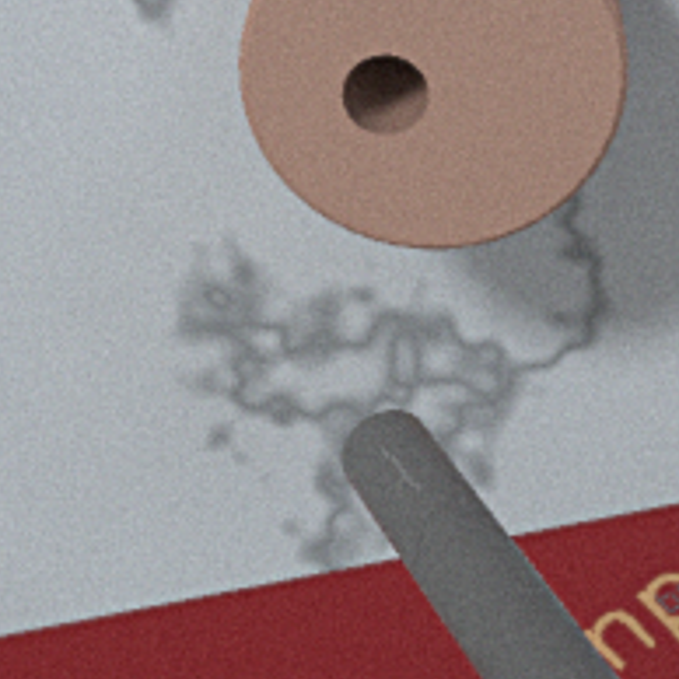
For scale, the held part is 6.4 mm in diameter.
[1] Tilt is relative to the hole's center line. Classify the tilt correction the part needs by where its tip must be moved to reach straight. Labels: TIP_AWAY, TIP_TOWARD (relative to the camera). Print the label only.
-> TIP_TOWARD
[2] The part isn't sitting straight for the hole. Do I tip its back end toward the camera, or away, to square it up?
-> Away
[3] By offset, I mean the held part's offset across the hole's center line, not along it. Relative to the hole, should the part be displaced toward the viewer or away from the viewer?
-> Toward the viewer
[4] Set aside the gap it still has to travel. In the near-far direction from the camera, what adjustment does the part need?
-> Move it nearer the camera.
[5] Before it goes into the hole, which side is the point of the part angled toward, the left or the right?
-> It's angled toward the left.
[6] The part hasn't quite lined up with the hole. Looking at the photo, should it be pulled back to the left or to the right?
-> It should be pulled back to the left.
